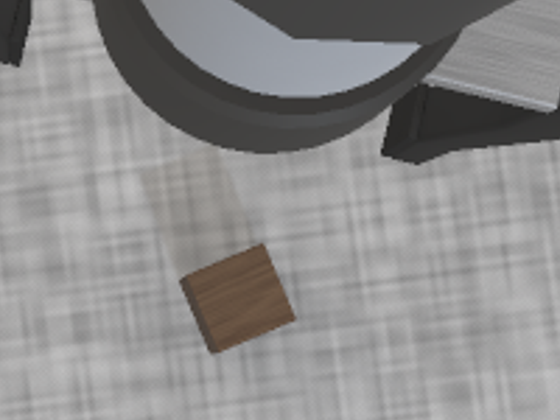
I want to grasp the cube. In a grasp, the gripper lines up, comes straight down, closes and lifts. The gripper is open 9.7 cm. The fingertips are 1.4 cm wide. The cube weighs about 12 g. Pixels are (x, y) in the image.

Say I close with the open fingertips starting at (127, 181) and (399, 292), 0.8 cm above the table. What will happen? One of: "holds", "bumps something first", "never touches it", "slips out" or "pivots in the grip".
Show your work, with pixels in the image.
Way in: clear.
The fingers overlap it by 1.9 cm from their tips.
They meet a corner or a slope.
That's too steep for friction to hold.
Answer: slips out
